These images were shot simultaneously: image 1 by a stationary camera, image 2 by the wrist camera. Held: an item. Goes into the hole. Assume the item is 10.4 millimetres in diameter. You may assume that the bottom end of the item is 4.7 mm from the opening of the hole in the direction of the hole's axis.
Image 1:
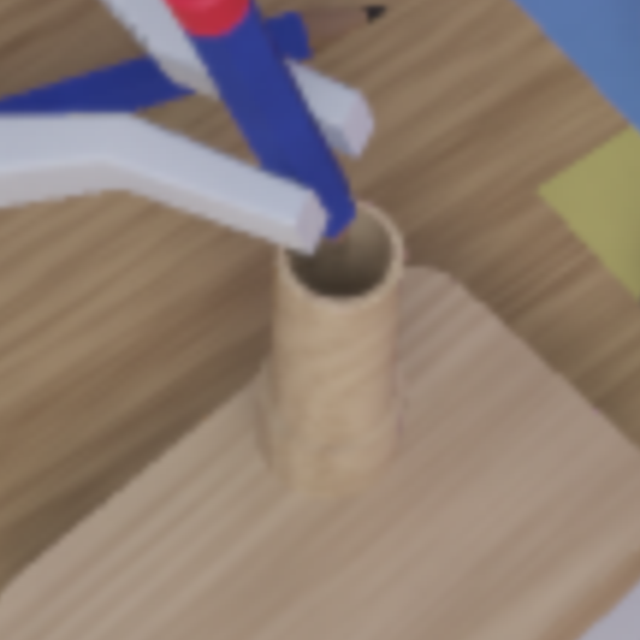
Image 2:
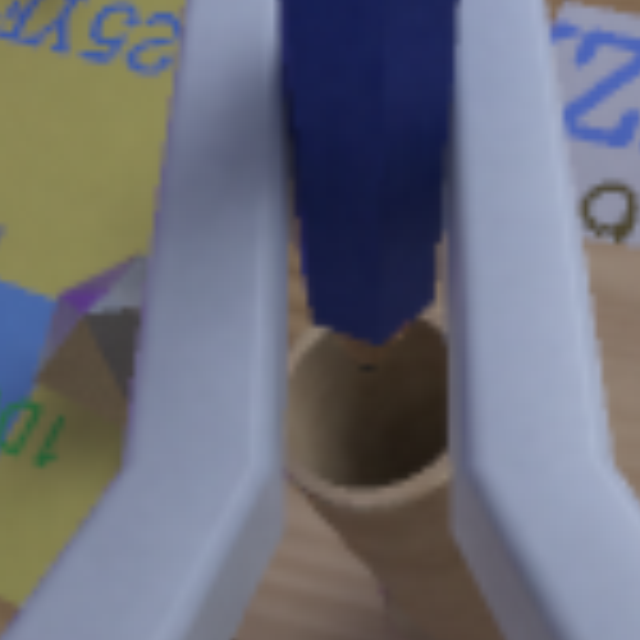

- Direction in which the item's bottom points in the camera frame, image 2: [0.03, 0.54, 0.84]
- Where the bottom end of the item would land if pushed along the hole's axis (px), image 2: (383, 390)

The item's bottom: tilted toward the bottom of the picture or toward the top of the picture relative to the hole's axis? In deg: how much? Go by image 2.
5 deg up

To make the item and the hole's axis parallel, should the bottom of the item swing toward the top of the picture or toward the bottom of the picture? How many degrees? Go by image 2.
5 deg down
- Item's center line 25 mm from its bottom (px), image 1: (314, 189)
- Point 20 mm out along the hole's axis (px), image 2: (299, 288)
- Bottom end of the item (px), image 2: (367, 366)
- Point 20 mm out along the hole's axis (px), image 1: (343, 182)
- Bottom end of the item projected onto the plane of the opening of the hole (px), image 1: (341, 257)
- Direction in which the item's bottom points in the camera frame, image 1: [0.19, 0.45, 0.87]
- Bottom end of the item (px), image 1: (342, 241)
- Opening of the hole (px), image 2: (374, 398)

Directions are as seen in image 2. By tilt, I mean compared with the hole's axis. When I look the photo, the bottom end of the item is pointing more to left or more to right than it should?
left

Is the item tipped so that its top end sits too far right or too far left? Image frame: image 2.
right
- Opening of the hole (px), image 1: (339, 251)
